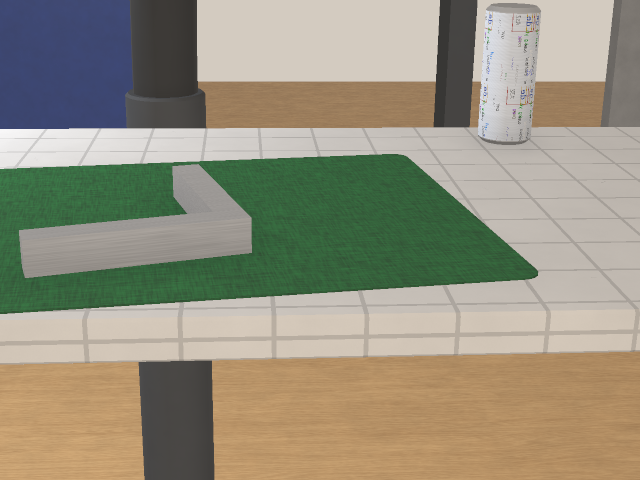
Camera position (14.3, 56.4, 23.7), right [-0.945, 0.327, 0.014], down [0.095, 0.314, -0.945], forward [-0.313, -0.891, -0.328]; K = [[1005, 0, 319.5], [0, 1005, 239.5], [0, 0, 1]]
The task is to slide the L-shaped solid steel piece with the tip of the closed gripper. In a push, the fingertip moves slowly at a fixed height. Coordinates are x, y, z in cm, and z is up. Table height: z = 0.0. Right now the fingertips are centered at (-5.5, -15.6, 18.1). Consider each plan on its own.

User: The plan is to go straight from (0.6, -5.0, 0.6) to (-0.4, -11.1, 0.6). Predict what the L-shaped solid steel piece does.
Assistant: It slides, and turns counterclockwise by about 20° (seen from above).

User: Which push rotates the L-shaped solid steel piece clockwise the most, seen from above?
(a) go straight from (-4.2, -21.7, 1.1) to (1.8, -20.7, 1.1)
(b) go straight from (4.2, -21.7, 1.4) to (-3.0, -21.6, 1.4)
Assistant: (b)
